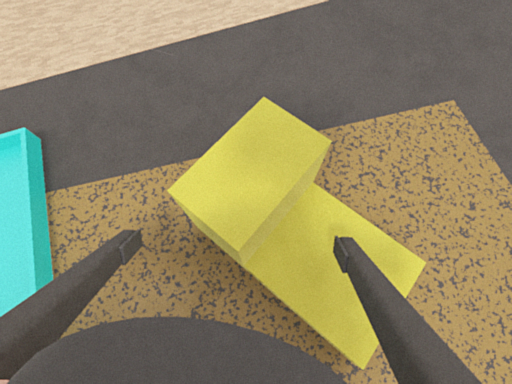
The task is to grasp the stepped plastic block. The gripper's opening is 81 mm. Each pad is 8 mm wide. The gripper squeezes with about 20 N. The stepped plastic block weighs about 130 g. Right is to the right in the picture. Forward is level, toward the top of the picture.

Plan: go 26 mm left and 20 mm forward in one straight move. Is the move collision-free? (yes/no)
no
